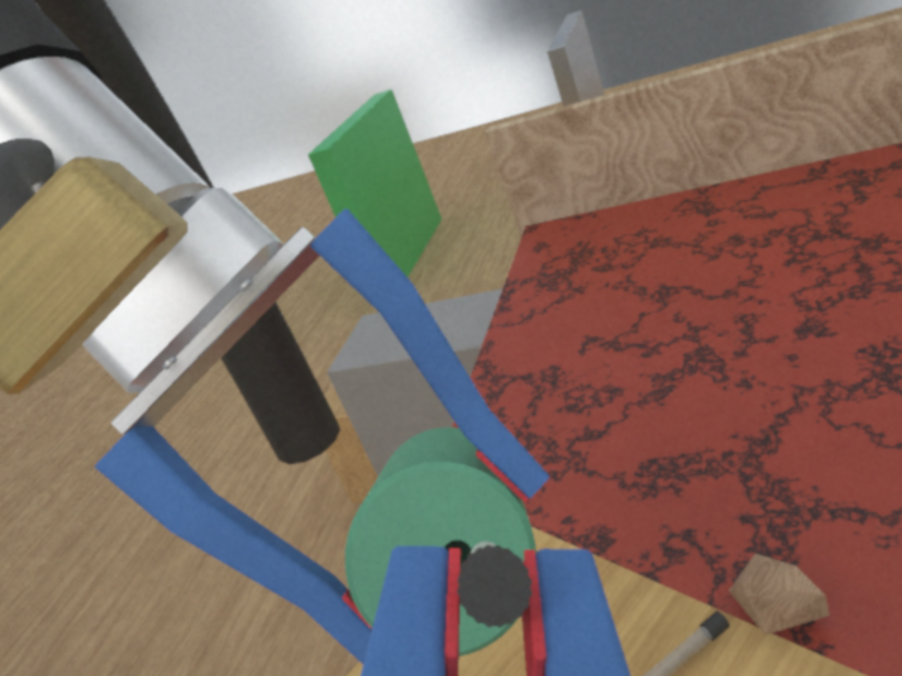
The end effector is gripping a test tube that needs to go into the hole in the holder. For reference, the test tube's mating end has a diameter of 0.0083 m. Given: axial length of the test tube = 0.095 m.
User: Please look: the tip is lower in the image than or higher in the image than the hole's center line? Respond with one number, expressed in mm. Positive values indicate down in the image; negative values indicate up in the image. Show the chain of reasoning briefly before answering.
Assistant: Tip at x=486, y=558, hole at x=457, y=556
Gap along the axis ≈ 36.2 mm
Pushed straight in, it lands at x=483, y=523
Its miss has a component of 33.0 px up in the image
Scale that way ≈ 3.43 px/mm
Offset = 33.0 / 3.43 = 9.6 mm
=> -9.6
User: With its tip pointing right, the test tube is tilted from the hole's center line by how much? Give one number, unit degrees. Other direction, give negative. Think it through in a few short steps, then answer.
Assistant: Tip at x=486, y=558
50 mm back along its center line: x=489, y=569
If it were straight, that would be at x=492, y=635
The difference has a component of 2.3 px left
At about 5.26 px/mm, that's 2.3 / 5.26 = 0.4 mm
Its rear end leans asin(0.4 / 50) = 0° that way
=> 0
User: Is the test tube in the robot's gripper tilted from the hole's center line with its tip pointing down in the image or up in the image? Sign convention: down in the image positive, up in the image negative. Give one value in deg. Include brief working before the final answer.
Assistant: Tip at x=486, y=558
50 mm back along its center line: x=489, y=569
If it were straight, that would be at x=492, y=635
The difference has a component of 64.0 px up in the image
At about 5.4 px/mm, that's 64.0 / 5.4 = 11.9 mm
Its rear end leans asin(11.9 / 50) = 14° that way, so its tip points down in the image
=> 14
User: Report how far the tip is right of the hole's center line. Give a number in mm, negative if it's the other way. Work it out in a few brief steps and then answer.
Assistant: Tip at x=486, y=558, hole at x=457, y=556
Gap along the axis ≈ 36.2 mm
Pushed straight in, it lands at x=483, y=523
Its miss has a component of 26.2 px right
Scale that way ≈ 3.36 px/mm
Offset = 26.2 / 3.36 = 7.8 mm
=> 7.8
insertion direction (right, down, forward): [0.02, 0.07, 1.00]
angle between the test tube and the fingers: 38 degrees
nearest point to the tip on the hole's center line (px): x=455, y=597
